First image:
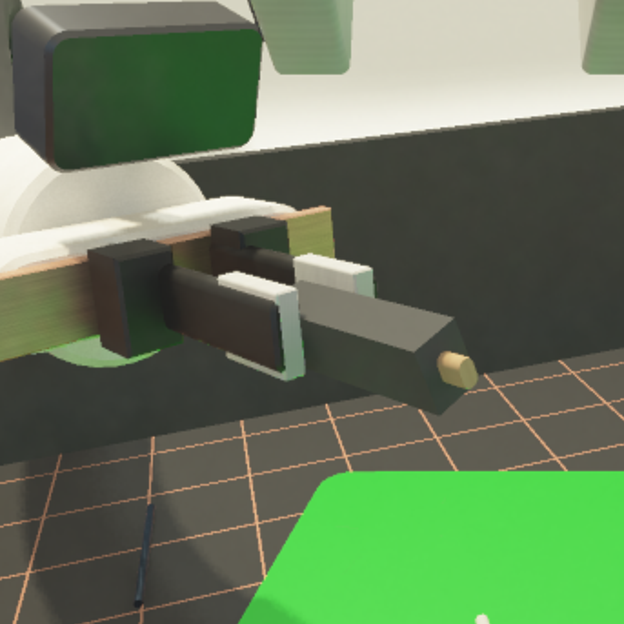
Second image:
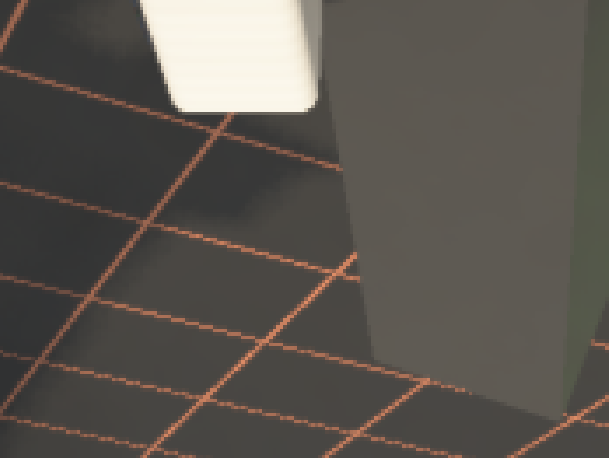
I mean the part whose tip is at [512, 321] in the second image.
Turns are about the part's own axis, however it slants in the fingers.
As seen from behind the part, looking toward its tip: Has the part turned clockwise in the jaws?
Yes

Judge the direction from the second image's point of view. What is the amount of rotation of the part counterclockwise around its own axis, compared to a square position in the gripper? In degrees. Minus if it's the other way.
-20

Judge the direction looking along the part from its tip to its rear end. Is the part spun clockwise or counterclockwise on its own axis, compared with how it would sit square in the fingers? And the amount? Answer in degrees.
Counterclockwise, 20 degrees

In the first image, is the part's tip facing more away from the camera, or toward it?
Toward

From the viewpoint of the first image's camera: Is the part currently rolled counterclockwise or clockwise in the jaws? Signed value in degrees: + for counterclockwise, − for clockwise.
+20
